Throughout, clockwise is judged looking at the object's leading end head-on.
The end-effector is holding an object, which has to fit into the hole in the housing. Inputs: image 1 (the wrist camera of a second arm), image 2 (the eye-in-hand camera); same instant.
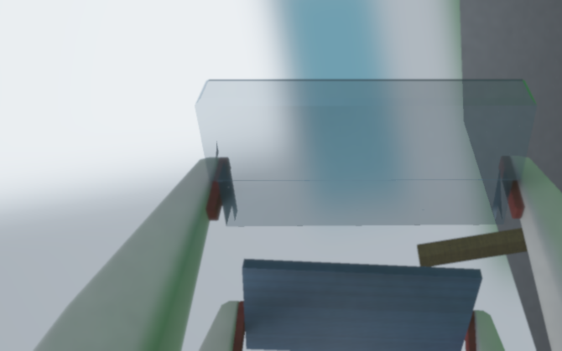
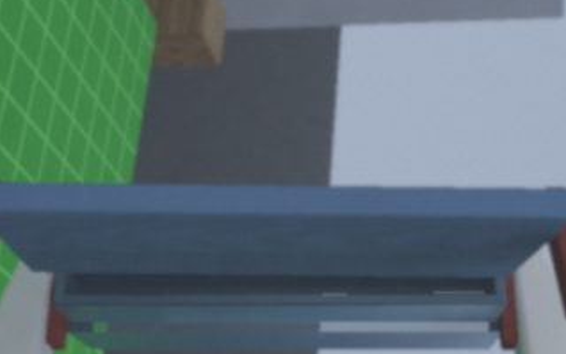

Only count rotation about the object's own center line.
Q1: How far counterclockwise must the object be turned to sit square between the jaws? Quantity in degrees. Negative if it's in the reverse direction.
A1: 0
